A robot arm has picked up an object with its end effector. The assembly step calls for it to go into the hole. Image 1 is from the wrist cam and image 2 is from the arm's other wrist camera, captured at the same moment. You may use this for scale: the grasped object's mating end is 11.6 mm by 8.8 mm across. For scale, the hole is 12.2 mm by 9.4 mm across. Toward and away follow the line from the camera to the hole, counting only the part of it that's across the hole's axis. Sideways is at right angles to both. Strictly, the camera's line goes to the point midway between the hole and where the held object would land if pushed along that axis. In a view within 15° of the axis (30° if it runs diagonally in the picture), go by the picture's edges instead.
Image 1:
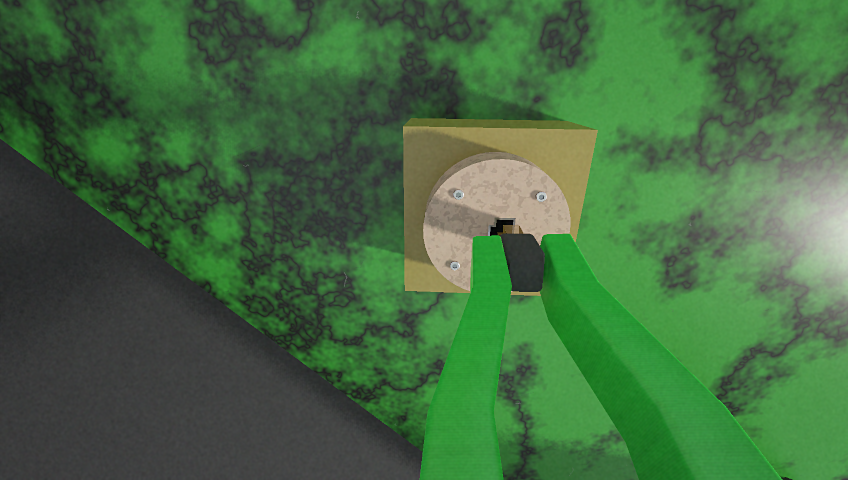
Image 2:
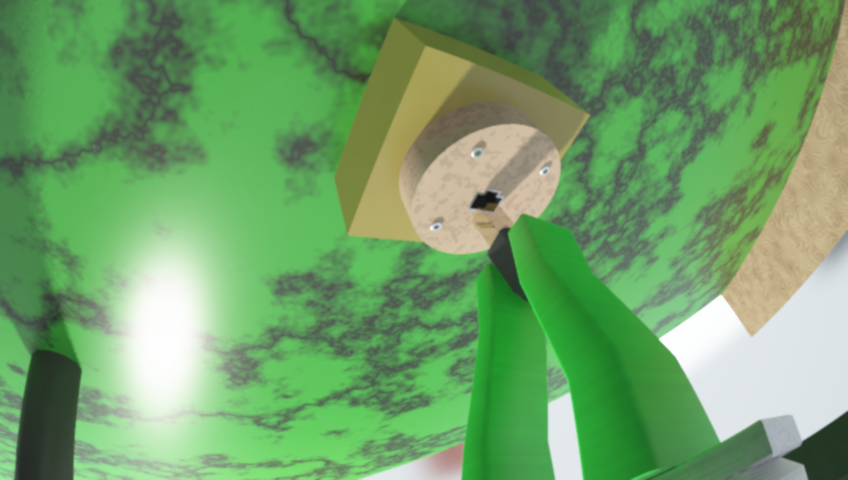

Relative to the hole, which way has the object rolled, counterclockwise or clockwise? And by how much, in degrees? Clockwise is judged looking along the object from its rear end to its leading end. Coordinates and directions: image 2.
Counterclockwise, 3°

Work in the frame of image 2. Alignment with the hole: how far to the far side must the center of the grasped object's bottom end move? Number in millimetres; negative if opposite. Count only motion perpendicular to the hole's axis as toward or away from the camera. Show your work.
Image 2: leading end at (486, 214), hole at (486, 203)
Image 1: leading end at (510, 238), hole at (503, 233)
Let g be the gap along the axis, d the offset away from image 2's camera, and s the offset to the right in image 2
s ≈ -2.2 mm
In image 2 it looks 3.7 mm out along the axis: 0.76 g + 0.65 d + 0.01 s = 3.7
In image 1 it looks 1.9 mm across the axis (right is positive): 0.88 d - 0.47 s = 1.9
Solving: g = 4.1 mm, d = 1.0 mm
Final answer: -1.0

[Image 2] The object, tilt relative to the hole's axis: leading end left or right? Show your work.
Leading end at (486, 214)
10 mm back along its center line: (499, 231)
If it were straight, that would be at (497, 232)
The difference has a component of 2.4 px right
At about 2.73 px/mm, that's 2.4 / 2.73 = 0.9 mm
Its rear end leans asin(0.9 / 10) = 5° that way, so its leading end points left
Final answer: Left
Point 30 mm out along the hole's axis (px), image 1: (516, 264)
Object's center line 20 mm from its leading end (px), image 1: (517, 255)
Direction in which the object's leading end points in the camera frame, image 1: [0.10, -0.32, 0.94]
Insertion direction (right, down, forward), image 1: [0.05, -0.40, 0.92]
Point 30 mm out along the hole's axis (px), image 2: (521, 260)
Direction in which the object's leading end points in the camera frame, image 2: [-0.39, -0.67, 0.63]
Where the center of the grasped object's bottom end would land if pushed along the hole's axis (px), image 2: (482, 207)
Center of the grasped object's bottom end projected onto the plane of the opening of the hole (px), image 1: (508, 234)
